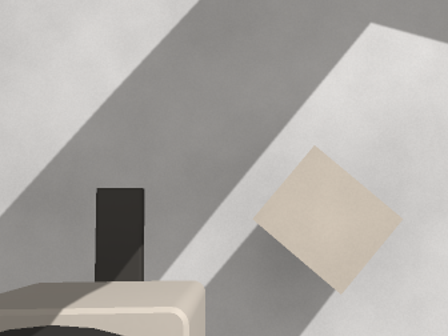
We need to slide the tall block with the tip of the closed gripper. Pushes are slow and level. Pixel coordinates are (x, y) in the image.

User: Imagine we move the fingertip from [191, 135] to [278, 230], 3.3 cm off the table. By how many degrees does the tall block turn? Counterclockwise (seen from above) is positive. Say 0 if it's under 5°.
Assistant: 31
